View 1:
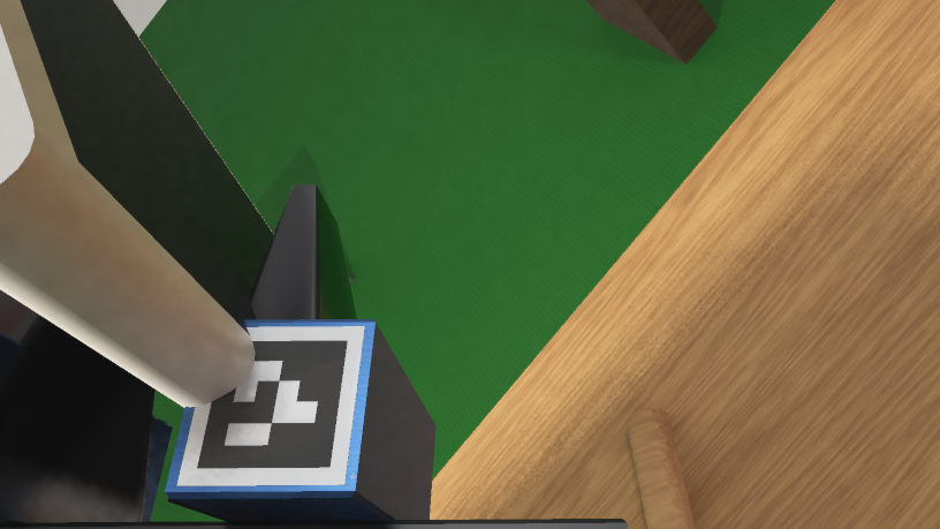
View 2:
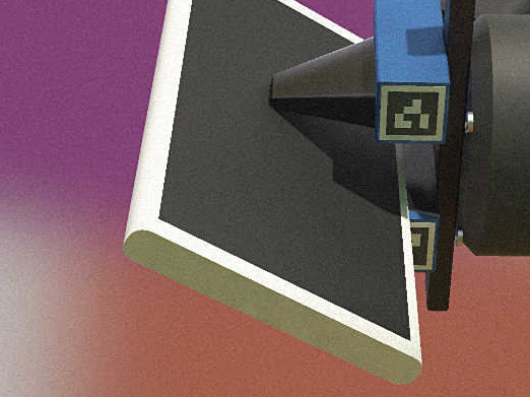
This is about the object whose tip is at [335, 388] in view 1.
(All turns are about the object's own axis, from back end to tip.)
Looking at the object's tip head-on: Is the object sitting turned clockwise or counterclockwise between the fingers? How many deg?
clockwise, 32°
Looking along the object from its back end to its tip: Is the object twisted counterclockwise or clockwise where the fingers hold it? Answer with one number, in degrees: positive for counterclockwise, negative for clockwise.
32
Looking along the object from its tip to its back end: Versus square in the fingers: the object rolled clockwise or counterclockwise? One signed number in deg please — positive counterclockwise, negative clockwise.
-32
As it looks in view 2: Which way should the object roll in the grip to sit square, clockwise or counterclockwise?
counterclockwise
